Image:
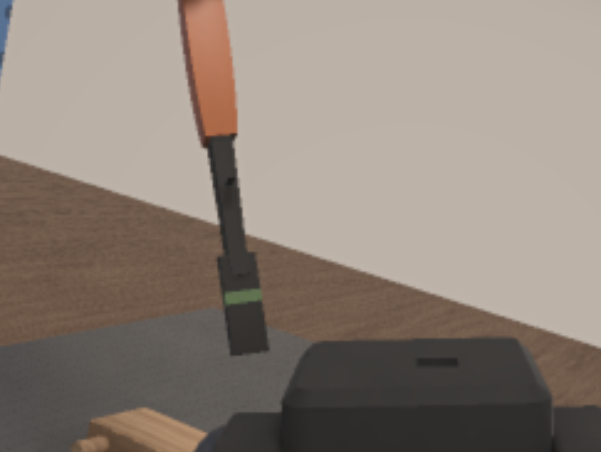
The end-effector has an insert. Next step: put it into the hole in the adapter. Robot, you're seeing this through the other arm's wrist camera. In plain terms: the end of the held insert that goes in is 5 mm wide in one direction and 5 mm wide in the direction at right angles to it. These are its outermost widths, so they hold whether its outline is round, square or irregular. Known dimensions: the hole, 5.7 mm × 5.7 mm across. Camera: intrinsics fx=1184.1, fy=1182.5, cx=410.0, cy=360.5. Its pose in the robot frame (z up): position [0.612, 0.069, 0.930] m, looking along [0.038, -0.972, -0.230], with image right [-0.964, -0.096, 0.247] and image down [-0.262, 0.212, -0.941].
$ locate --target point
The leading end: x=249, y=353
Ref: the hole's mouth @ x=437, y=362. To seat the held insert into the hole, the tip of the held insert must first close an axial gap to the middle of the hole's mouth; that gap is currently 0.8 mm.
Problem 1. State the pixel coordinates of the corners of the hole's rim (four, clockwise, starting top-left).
x=416, y=358, x=457, y=357, x=459, y=366, x=416, y=367
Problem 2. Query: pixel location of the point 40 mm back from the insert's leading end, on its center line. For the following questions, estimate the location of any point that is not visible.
x=209, y=72
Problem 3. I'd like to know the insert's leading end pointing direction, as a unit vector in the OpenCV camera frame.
[0.14, 0.99, 0.02]
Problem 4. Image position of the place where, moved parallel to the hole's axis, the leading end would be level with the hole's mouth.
x=250, y=359
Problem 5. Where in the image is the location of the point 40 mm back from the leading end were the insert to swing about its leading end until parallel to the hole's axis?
x=235, y=62
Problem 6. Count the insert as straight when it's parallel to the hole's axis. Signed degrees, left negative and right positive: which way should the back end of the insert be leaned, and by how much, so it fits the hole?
+6.1°
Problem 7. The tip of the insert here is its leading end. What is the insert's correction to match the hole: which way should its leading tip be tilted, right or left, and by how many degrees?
Left, 6.1 degrees
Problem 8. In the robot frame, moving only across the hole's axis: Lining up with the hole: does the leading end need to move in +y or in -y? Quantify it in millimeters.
+y, 2 mm
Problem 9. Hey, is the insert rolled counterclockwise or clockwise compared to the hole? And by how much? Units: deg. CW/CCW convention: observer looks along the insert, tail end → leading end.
Unclear from this view: somewhere between 1.0° clockwise and 32.0° counterclockwise. I'd look again from closer, or from another side.
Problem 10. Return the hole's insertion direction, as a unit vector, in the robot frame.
[-0.27, 0.00, -0.96]
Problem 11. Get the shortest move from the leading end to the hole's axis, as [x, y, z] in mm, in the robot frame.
[-25.7, 2.3, 7.2]
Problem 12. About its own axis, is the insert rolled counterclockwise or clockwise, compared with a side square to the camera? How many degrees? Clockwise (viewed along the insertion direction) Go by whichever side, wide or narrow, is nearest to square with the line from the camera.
Can't tell exactly from this view: probably between 18.0° clockwise and 14.0° counterclockwise. A closer look or another angle would help.
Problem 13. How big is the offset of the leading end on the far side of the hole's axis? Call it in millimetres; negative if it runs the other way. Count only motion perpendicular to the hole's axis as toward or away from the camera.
7
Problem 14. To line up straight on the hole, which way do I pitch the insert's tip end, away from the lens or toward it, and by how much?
Away from the lens, 11.2°
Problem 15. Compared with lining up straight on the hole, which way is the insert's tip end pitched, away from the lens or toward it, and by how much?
Toward the lens, 11.2°
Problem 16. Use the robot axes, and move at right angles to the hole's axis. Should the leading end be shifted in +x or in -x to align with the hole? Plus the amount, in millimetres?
-x, 26 mm
